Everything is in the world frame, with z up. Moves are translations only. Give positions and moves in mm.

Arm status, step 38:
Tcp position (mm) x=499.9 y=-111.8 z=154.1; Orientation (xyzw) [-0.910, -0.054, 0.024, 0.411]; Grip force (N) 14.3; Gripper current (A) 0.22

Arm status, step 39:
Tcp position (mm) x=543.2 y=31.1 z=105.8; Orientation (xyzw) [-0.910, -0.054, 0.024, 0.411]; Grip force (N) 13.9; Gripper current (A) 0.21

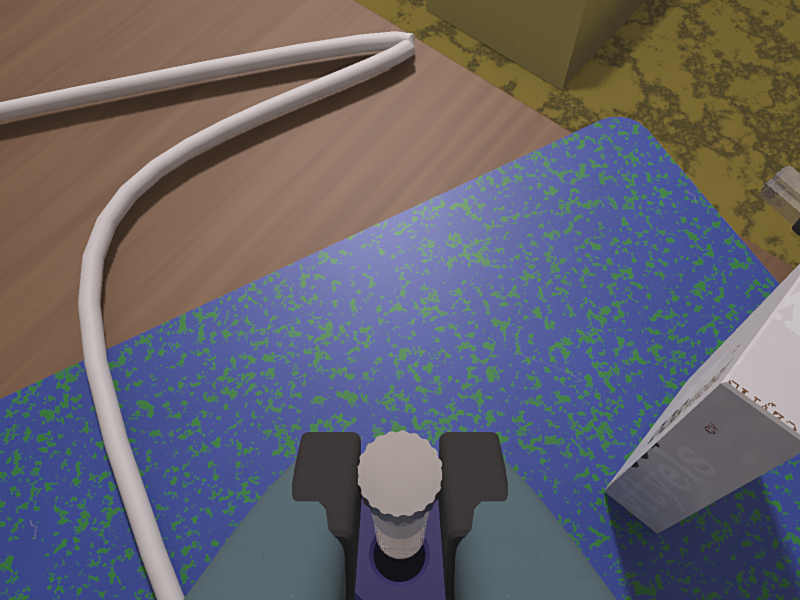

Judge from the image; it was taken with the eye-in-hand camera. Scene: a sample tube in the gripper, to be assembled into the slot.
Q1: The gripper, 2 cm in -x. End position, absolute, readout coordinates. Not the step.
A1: x=523.2 y=31.1 z=105.8
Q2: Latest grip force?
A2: 13.9 N
